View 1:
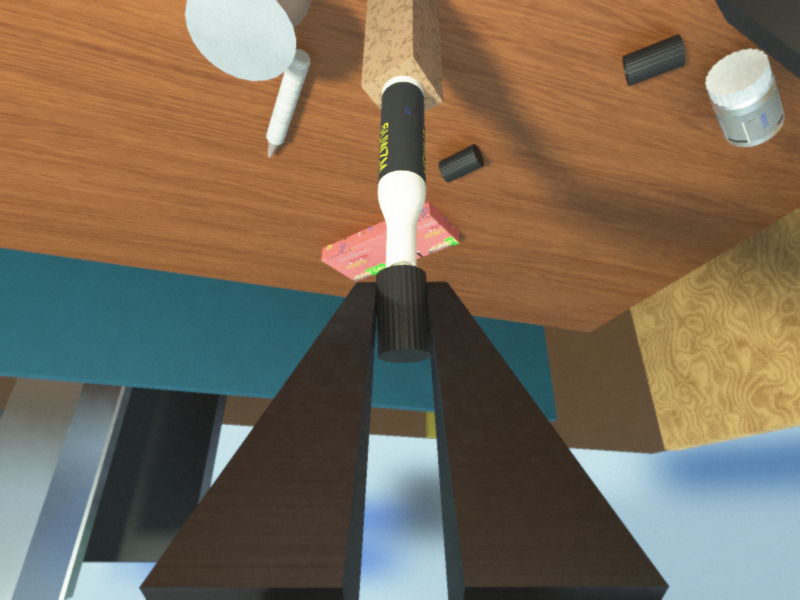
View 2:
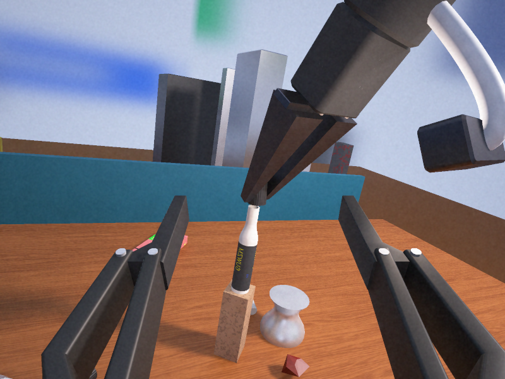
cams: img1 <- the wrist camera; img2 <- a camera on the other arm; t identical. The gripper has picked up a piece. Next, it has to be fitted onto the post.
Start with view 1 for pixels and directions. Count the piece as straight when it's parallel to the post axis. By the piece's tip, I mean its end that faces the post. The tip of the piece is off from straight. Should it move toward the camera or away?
away

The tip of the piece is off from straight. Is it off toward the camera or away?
toward

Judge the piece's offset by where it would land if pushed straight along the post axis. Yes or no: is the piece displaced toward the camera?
Yes

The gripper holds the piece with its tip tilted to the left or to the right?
The tip is tilted to the left.

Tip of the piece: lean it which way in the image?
Right

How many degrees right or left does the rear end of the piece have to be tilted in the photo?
2.6° left.
